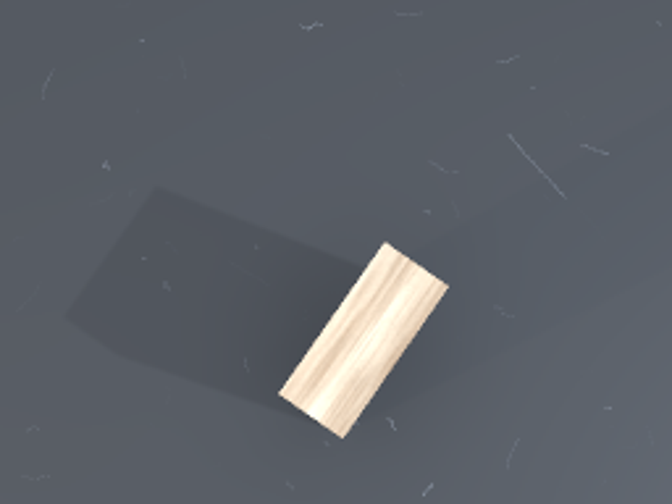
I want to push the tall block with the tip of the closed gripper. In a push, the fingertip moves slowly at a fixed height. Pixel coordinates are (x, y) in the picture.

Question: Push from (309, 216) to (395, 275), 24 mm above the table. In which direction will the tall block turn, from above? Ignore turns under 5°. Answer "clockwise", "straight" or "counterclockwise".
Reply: clockwise
